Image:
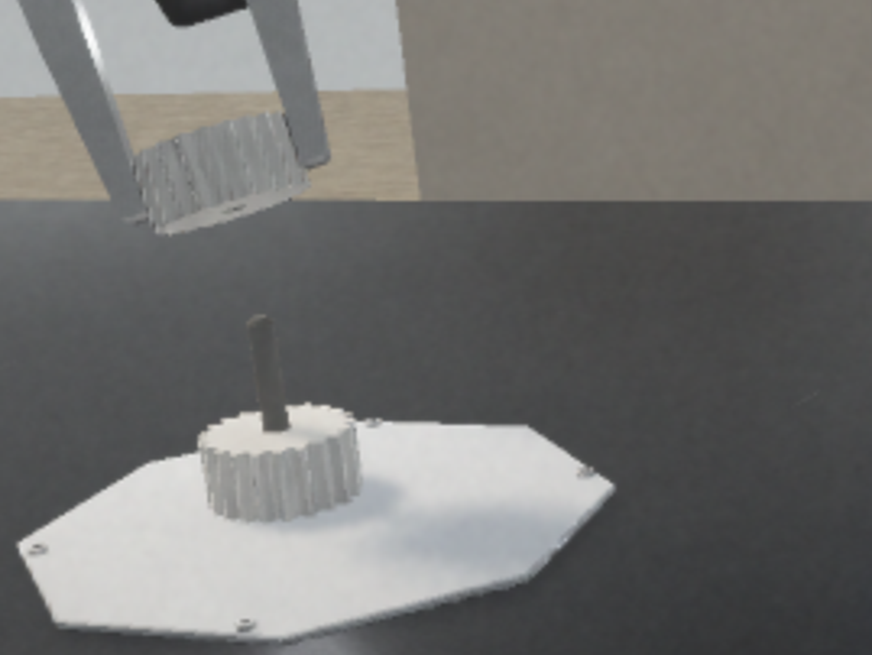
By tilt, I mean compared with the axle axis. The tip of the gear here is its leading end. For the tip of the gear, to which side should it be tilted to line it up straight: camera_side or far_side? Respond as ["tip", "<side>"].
["tip", "far_side"]
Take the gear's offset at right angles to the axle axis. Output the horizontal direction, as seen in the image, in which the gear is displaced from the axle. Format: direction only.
left
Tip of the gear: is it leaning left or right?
Right.
